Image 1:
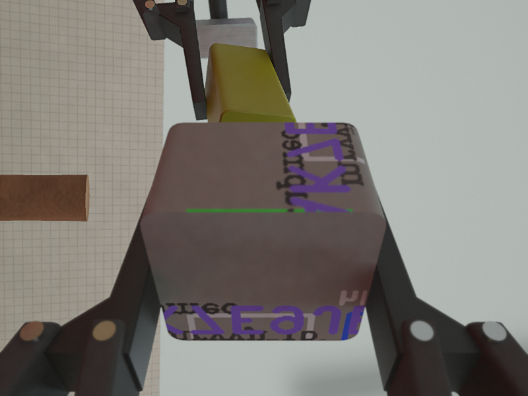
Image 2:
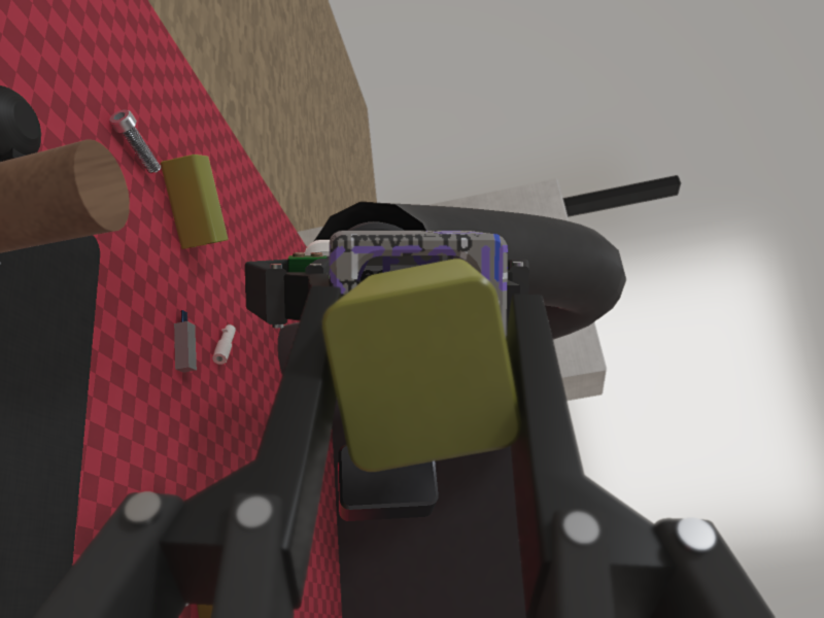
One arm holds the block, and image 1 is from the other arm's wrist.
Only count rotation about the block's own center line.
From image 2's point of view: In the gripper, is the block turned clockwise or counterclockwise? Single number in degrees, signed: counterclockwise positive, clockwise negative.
13.2
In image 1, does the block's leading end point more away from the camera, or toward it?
toward
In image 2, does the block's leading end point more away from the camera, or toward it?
away
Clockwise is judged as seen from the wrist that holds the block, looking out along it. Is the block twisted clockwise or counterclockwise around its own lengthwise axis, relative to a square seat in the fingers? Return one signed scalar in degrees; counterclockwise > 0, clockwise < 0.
13.2
